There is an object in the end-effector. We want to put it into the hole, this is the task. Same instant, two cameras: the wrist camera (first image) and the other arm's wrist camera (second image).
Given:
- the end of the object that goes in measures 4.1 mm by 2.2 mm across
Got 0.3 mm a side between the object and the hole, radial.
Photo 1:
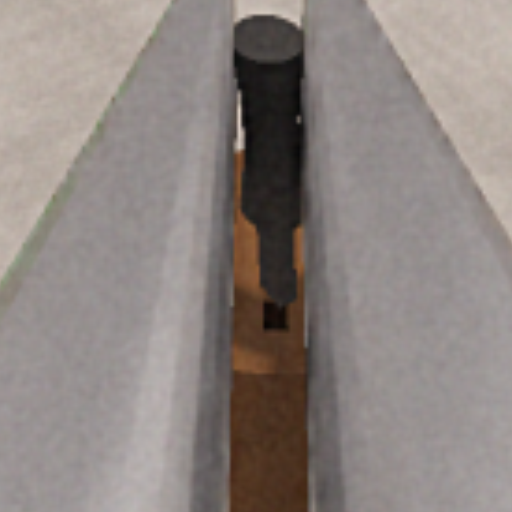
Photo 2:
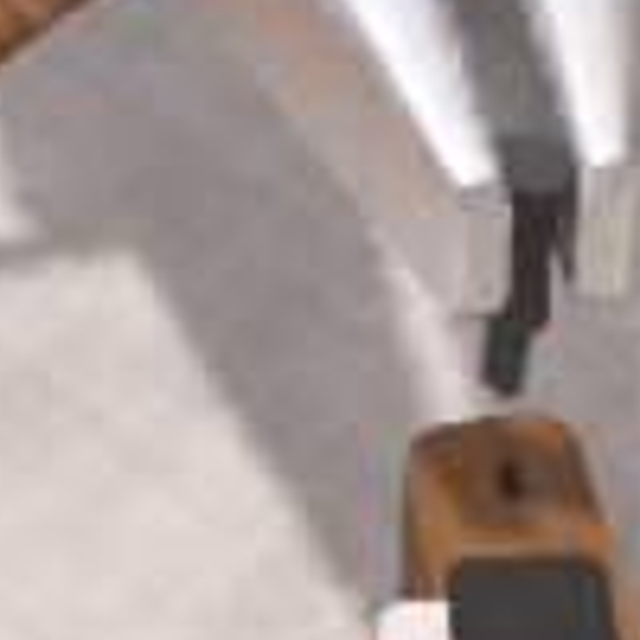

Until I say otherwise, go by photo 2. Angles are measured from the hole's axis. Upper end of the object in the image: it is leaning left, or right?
right
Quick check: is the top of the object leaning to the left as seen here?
No.
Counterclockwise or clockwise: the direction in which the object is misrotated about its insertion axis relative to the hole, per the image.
counterclockwise
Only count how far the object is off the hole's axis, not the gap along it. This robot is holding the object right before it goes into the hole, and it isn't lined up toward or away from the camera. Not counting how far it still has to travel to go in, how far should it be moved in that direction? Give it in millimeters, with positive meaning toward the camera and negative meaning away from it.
+5.0 mm
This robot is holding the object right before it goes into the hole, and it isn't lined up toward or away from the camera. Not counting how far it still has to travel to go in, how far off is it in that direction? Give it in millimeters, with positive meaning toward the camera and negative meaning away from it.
-5.0 mm
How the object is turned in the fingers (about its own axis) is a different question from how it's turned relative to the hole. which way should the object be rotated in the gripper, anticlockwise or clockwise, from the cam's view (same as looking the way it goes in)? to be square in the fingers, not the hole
clockwise
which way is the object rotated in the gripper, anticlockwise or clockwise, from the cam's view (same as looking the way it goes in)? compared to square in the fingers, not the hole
anticlockwise
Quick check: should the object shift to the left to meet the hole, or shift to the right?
It should shift to the right.
